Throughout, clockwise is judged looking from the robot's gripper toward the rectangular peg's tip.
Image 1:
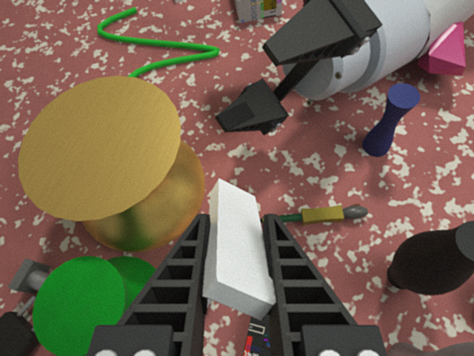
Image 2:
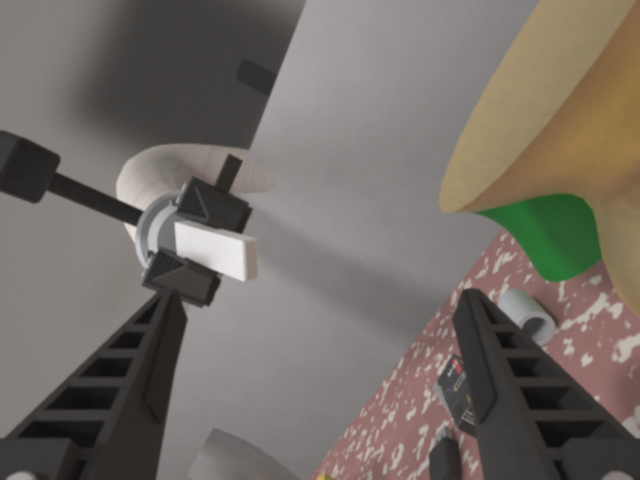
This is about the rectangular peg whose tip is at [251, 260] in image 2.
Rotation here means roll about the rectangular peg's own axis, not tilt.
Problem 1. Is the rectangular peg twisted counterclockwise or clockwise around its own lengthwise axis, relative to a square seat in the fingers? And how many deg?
Clockwise, 30°
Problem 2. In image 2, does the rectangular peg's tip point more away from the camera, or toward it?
Toward
